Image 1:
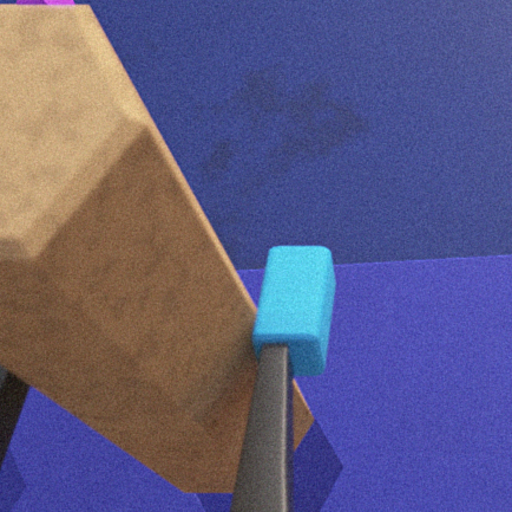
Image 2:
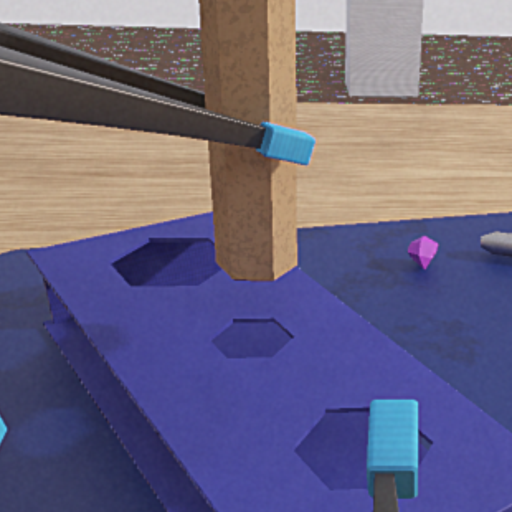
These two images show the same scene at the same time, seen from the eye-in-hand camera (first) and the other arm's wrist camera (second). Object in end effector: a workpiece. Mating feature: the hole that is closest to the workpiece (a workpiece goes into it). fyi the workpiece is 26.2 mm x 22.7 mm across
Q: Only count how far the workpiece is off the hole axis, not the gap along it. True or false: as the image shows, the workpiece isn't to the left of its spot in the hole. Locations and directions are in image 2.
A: True
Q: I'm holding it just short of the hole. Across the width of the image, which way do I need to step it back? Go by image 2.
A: To the left.
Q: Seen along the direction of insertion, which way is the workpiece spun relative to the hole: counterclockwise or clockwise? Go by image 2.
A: It's spun clockwise.
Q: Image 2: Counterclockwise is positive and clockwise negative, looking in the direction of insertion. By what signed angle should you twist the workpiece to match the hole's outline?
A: +3°
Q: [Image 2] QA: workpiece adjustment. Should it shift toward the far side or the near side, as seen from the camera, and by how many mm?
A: Near side, 1.6 mm
